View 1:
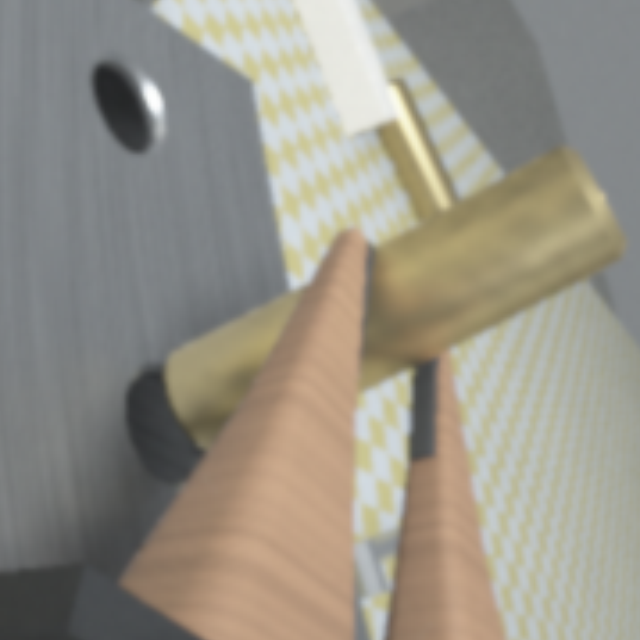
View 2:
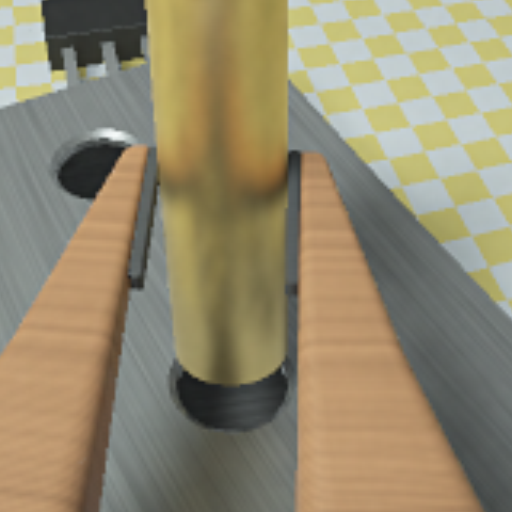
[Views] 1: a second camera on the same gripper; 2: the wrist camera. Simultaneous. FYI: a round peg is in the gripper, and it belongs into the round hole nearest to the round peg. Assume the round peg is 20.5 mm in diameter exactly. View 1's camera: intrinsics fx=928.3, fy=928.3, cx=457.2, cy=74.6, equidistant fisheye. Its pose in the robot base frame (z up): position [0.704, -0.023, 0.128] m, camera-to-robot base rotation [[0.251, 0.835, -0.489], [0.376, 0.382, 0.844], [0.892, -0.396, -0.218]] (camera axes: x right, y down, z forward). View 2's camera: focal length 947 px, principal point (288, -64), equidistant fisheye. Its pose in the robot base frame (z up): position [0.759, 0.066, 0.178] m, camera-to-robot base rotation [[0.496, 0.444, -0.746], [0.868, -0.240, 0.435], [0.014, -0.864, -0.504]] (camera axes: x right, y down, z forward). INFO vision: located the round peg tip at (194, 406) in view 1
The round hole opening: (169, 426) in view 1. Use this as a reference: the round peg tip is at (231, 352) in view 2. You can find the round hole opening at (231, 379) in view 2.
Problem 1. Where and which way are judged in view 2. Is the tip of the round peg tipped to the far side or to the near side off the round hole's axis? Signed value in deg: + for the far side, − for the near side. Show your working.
Tip at (231, 352)
50 mm back along its center line: (221, 124)
If it were straight, that would be at (222, 158)
The difference has a component of 37.7 px to the far side
At about 4.48 px/mm, that's 37.7 / 4.48 = 8.4 mm
Its back end leans asin(8.4 / 50) = 10° that way, so its tip points to the near side
So: -10

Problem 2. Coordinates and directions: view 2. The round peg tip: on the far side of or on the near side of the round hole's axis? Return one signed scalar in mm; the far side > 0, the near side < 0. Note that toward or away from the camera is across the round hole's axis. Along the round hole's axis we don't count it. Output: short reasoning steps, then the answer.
View 2: tip at (231, 352), round hole at (231, 379)
View 1: tip at (194, 406), round hole at (169, 426)
Let g be the gap along the axis, d the offset away from view 2's camera, and s the offset to the right in view 2
s ≈ 0.3 mm
In view 2 it looks 5.2 mm out along the axis: 0.54 g + 0.84 d = 5.2
In view 1 it looks 5.3 mm out along the axis: 0.8 g + 0.39 d + 0.46 s = 5.3
Solving: g = 5.0 mm, d = 3.0 mm
So: 3.0

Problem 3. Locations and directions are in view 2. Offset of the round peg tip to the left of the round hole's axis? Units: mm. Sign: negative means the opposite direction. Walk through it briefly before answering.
Tip at (231, 352), round hole at (231, 379)
Gap along the axis ≈ 5.1 mm
Pushed straight in, it lands at (232, 367)
Its miss has a component of 1.4 px right
Scale that way ≈ 5.4 px/mm
Offset = 1.4 / 5.4 = 0.3 mm
So: -0.3
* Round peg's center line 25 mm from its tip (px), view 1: (312, 348)
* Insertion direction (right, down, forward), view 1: [-0.89, 0.40, 0.22]
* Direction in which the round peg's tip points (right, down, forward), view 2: [0.00, 0.94, 0.35]
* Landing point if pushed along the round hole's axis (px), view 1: (172, 413)
